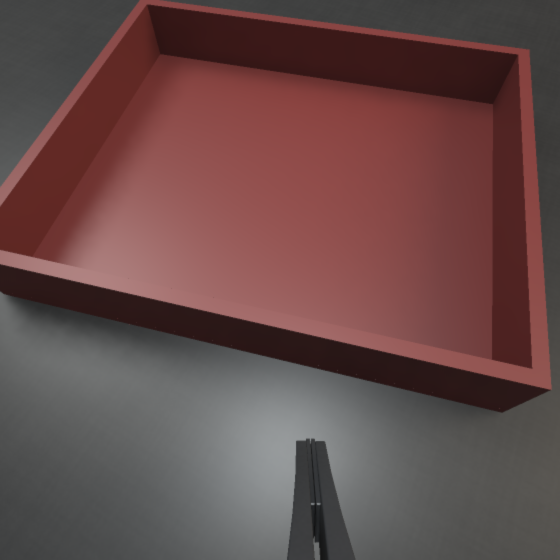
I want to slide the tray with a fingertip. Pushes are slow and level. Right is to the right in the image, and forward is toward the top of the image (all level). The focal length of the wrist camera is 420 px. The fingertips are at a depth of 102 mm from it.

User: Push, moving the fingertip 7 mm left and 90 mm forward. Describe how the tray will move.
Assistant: It slides along with almost no turn.
